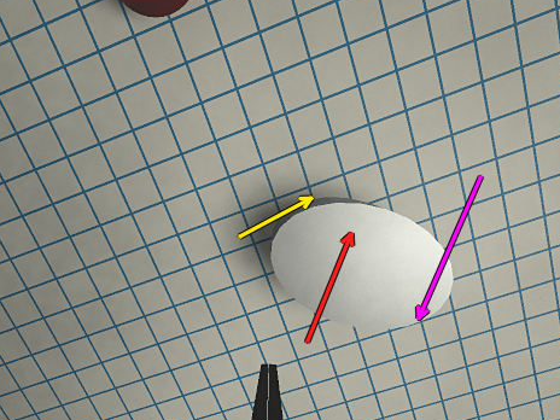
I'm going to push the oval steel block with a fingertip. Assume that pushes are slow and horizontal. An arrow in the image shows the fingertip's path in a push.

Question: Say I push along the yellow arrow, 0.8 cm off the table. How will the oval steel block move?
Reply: It slides, and turns clockwise by about 20° (seen from above).

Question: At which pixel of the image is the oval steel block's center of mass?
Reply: [354, 260]

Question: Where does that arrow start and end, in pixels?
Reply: From [239, 236] to [311, 198]
